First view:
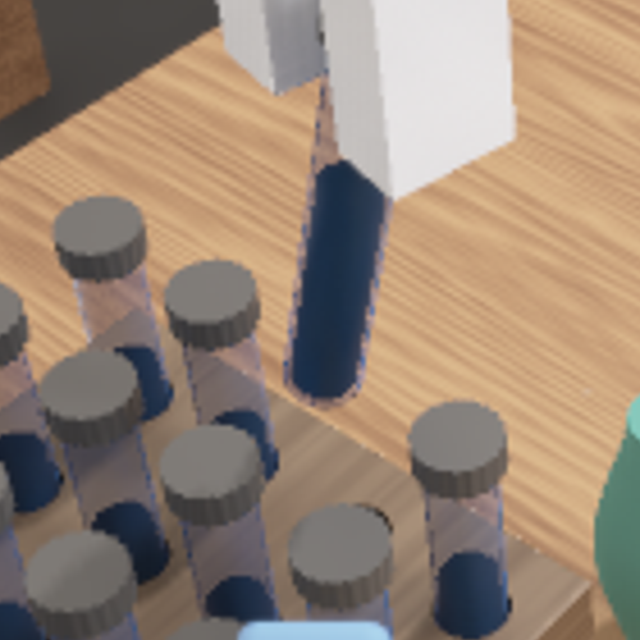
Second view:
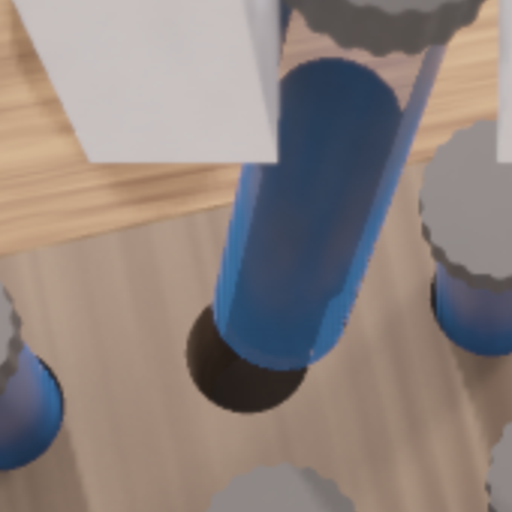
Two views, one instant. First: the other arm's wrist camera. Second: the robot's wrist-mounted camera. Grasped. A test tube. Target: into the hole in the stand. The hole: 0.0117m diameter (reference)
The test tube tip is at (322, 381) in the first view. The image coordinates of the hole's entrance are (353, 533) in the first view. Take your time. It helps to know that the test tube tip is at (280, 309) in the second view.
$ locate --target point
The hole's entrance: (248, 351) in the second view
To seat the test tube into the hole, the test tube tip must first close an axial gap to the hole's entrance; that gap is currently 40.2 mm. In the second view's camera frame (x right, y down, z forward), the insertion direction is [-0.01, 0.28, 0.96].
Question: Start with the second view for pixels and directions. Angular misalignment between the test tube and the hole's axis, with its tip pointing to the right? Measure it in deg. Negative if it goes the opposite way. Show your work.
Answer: Tip at (280, 309)
50 mm back along its center line: (359, 35)
If it were straight, that would be at (234, 137)
The difference has a component of 121.7 px to the right
At about 16.48 px/mm, that's 121.7 / 16.48 = 7.4 mm
Its top leans asin(7.4 / 50) = 9° that way, so its tip points to the left
So: -9

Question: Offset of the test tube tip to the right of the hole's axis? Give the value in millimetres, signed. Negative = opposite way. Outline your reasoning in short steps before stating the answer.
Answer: Tip at (280, 309), hole at (248, 351)
Gap along the axis ≈ 40.2 mm
Pushed straight in, it lands at (303, 398)
Its miss has a component of 56.2 px to the right
Scale that way ≈ 10.8 px/mm
Offset = 56.2 / 10.8 = 5.2 mm
So: 5.2

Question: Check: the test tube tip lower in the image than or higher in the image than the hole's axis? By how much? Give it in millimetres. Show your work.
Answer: Tip at (280, 309), hole at (248, 351)
Gap along the axis ≈ 40.2 mm
Pushed straight in, it lands at (303, 398)
Its miss has a component of 46.9 px toward the bottom of the picture
Scale that way ≈ 10.68 px/mm
Offset = 46.9 / 10.68 = 4.4 mm
So: Lower, 4.4 mm

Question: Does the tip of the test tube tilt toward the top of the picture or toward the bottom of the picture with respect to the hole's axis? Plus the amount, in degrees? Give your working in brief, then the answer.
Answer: Tip at (280, 309)
50 mm back along its center line: (359, 35)
If it were straight, that would be at (234, 137)
The difference has a component of 107.8 px toward the top of the picture
At about 15.79 px/mm, that's 107.8 / 15.79 = 6.8 mm
Its top leans asin(6.8 / 50) = 8° that way, so its tip points toward the bottom of the picture
So: Down, 8 deg

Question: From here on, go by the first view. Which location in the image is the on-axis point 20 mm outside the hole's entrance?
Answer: (341, 444)

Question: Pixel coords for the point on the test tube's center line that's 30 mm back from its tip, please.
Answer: (345, 225)

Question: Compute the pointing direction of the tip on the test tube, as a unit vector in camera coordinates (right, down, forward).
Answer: [-0.21, 0.69, 0.69]

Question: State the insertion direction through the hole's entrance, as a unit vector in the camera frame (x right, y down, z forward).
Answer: [-0.01, 0.72, 0.69]

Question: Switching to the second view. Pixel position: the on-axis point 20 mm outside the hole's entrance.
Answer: (233, 307)

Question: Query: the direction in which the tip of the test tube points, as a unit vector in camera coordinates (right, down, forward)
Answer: [-0.16, 0.40, 0.90]

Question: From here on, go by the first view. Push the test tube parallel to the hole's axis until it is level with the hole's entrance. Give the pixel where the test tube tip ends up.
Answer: (348, 568)

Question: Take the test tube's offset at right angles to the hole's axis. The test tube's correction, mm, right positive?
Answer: 1.4 mm

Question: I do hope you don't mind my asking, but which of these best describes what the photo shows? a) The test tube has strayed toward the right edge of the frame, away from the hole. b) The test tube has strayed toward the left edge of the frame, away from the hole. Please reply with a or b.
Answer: b
